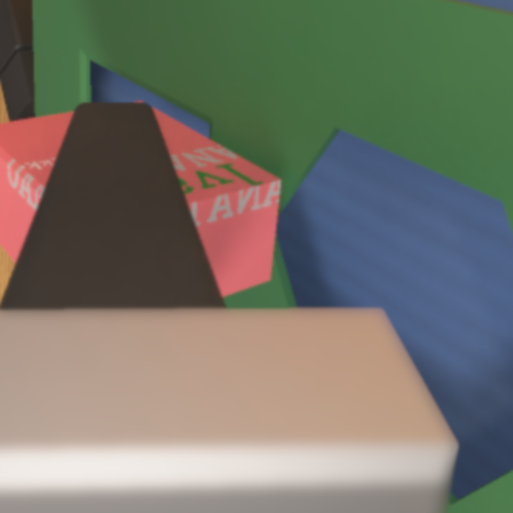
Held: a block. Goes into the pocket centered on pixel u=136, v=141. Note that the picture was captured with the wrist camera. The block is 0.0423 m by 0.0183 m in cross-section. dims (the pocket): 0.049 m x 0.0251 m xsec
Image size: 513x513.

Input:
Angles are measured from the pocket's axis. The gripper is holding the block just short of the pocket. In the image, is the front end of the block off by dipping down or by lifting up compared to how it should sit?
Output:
down

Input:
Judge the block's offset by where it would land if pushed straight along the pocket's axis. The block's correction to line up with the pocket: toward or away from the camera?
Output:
Away

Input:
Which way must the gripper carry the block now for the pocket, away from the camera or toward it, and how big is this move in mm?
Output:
Away from the camera, 24.7 mm.

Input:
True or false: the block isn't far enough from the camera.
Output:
True

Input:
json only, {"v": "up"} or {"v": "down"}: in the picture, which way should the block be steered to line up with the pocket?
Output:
{"v": "up"}

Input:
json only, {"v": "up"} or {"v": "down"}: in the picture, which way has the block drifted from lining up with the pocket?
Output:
{"v": "down"}
